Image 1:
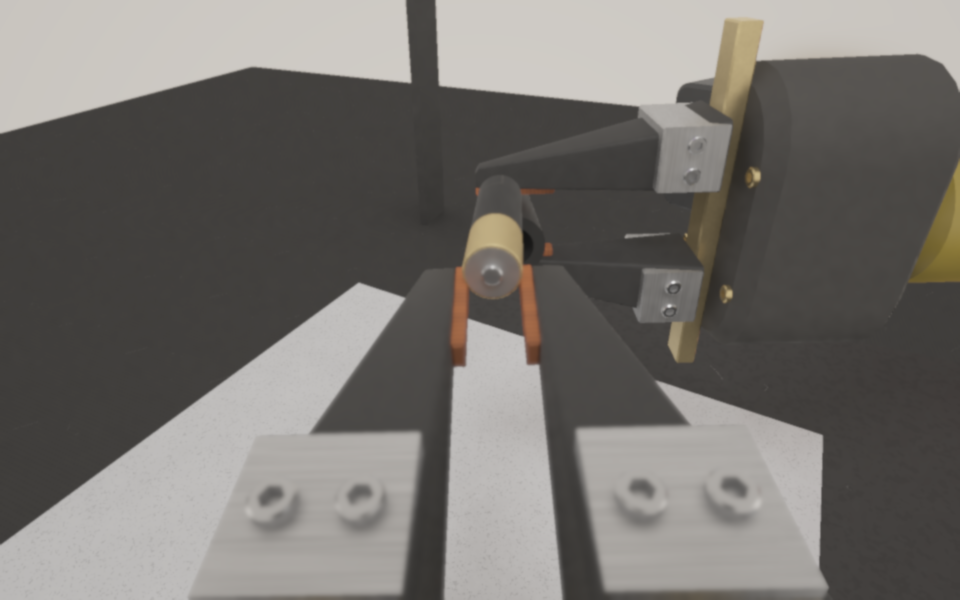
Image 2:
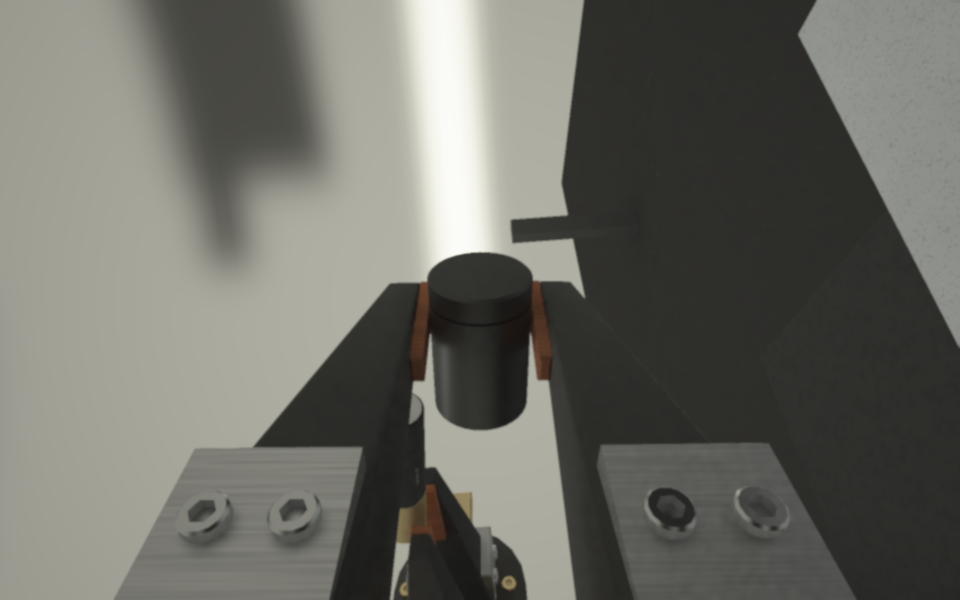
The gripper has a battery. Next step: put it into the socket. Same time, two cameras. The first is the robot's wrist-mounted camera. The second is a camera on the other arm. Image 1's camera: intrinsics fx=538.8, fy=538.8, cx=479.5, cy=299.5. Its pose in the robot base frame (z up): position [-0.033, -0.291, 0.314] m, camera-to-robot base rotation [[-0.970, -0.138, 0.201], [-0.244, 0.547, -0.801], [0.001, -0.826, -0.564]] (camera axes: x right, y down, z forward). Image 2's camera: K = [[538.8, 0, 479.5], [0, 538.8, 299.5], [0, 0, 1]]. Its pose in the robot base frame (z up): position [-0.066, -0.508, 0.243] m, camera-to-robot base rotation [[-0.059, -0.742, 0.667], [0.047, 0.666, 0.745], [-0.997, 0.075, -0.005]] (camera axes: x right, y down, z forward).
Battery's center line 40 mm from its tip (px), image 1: [493, 263]
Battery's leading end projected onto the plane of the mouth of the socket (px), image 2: [396, 386]
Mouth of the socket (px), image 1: [512, 247]
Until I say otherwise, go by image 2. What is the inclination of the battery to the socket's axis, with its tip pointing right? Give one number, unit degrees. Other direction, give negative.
2
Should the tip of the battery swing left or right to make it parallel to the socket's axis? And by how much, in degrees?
Left, 2 degrees
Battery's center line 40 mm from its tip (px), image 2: [405, 515]
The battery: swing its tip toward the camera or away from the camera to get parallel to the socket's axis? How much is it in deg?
Away, 7 degrees
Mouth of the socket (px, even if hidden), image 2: [481, 397]
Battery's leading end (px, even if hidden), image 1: [499, 195]
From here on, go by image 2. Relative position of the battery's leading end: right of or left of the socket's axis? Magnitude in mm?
Left, 16 mm
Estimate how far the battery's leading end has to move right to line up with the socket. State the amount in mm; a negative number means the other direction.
16
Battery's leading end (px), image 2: [398, 408]
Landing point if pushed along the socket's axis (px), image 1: [497, 187]
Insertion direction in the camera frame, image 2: [-0.01, -0.86, -0.51]
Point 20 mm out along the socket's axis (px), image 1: [521, 283]
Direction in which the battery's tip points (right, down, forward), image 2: [0.05, -0.79, -0.61]
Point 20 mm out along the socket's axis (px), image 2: [481, 469]
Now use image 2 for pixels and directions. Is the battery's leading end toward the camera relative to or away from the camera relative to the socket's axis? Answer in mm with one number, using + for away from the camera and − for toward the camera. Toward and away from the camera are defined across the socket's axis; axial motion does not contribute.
5
